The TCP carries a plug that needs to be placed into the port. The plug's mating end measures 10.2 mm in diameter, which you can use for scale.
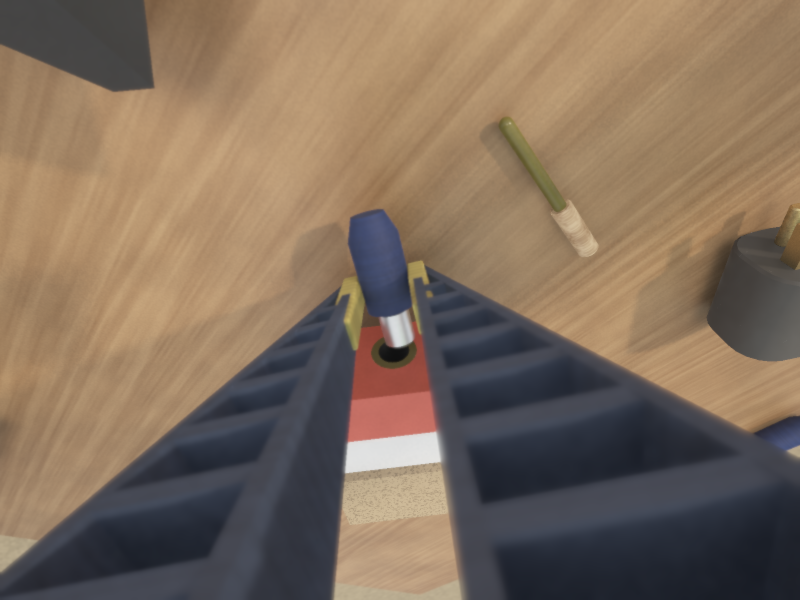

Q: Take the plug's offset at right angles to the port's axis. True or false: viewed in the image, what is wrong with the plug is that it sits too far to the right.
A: True

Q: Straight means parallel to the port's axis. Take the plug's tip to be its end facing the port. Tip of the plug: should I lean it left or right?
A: Left.

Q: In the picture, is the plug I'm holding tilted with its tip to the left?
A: No

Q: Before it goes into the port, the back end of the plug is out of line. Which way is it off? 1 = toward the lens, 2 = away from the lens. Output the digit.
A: 2

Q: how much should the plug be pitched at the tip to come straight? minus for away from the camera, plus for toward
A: -18.3°
